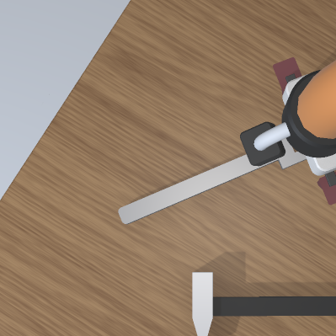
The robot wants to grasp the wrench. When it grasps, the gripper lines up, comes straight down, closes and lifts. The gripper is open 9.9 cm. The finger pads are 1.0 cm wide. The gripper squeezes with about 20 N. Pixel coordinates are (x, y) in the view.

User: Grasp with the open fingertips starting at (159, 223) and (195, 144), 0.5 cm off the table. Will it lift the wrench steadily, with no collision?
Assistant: No
